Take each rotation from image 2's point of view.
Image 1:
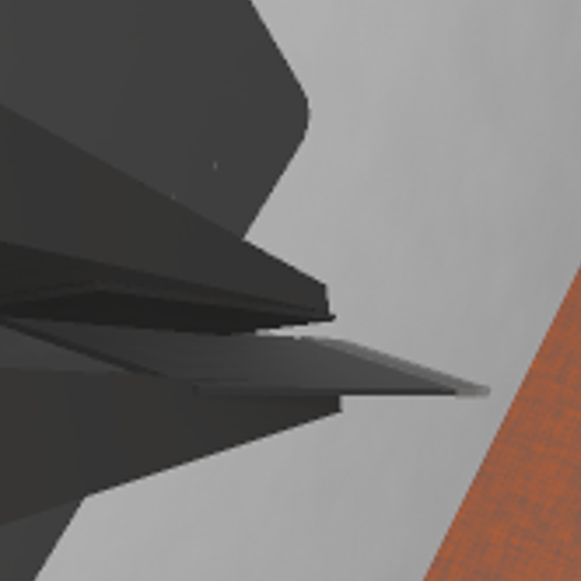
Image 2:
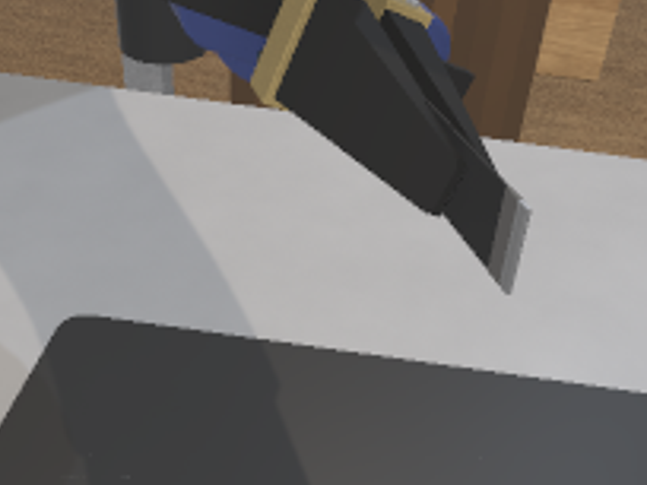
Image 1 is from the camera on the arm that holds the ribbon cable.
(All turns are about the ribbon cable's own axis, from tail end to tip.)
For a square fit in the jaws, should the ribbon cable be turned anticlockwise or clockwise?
clockwise

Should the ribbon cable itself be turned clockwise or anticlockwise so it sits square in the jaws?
clockwise
